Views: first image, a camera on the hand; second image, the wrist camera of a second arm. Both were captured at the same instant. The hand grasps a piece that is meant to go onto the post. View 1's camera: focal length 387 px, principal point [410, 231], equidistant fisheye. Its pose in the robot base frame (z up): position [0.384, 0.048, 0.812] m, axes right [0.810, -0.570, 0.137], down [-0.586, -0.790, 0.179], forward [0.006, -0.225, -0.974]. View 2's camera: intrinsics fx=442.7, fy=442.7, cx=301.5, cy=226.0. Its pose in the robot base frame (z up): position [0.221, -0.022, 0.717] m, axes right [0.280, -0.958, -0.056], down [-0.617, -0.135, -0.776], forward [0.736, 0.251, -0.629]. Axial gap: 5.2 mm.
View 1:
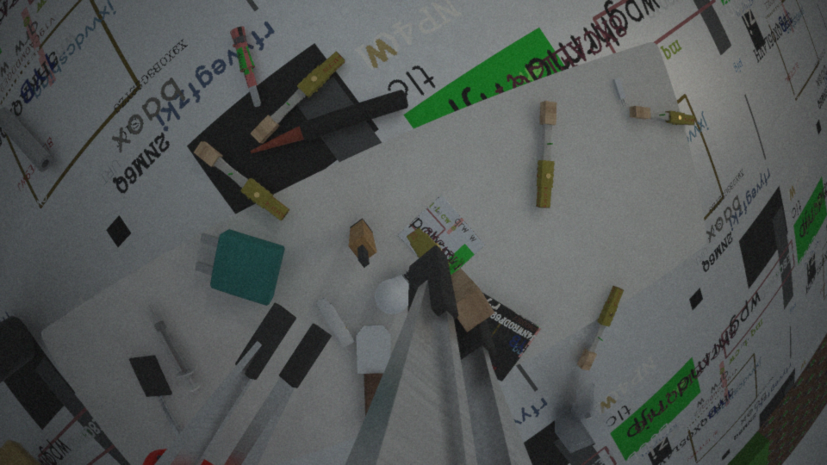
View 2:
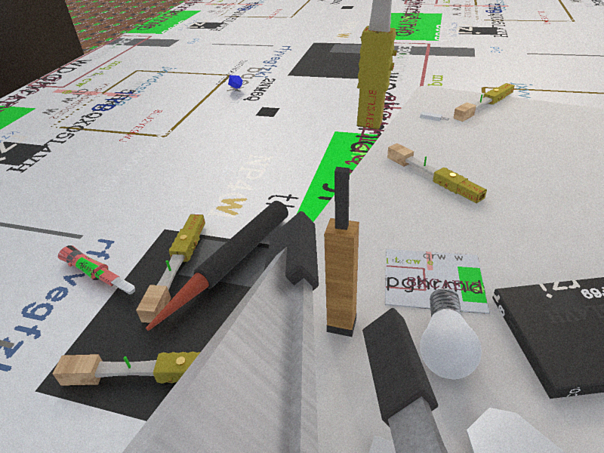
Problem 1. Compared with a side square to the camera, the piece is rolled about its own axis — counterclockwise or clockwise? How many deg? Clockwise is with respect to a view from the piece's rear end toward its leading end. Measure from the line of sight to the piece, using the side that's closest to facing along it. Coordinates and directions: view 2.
Clockwise, 8.9°
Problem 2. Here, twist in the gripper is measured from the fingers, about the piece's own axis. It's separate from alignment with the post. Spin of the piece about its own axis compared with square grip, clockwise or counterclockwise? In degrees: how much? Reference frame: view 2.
Clockwise, 9.7°
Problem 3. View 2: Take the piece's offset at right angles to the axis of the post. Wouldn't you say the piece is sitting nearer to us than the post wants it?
No
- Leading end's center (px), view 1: [417, 239]
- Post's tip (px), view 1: [363, 262]
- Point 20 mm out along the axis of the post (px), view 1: [364, 273]
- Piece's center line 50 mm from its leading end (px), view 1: [444, 273]
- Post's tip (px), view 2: [341, 169]
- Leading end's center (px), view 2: [369, 124]
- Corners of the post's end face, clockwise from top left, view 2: [336, 166], [349, 167], [347, 172], [334, 171]
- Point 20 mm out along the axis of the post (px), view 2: [342, 119]
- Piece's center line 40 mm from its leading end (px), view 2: [380, 18]
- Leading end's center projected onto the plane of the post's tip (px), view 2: [368, 135]
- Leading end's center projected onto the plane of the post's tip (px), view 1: [416, 237]
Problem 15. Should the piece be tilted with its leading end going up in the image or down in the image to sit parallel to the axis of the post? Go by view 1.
Down
